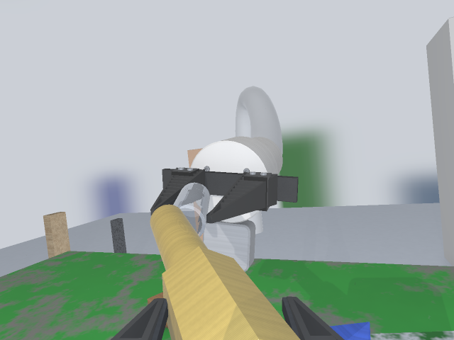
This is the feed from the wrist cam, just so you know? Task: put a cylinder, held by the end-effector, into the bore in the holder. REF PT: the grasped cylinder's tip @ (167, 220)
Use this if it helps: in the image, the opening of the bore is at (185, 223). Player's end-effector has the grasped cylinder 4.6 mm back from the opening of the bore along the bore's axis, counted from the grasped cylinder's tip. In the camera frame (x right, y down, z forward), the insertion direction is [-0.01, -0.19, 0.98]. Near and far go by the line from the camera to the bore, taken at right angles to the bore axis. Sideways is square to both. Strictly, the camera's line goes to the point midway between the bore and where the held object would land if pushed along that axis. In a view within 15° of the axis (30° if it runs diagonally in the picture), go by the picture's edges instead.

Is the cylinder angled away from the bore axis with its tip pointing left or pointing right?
left

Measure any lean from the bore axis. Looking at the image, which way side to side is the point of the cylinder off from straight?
Left
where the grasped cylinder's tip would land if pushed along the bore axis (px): (169, 217)
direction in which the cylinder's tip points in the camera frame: [-0.37, -0.20, 0.91]
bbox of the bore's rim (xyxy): [169, 208, 202, 239]

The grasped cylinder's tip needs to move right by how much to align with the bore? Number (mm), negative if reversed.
9.0

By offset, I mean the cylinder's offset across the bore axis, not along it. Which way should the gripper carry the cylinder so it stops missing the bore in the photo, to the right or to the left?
It should carry it to the right.
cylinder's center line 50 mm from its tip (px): (195, 275)
